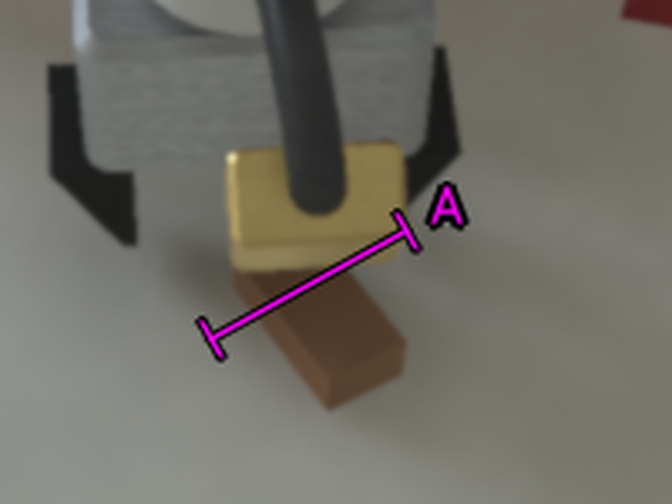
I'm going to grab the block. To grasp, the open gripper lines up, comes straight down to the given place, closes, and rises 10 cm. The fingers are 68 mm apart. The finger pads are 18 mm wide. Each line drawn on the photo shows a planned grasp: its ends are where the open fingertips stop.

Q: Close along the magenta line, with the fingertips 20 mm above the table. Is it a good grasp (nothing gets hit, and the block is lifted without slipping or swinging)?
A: No.
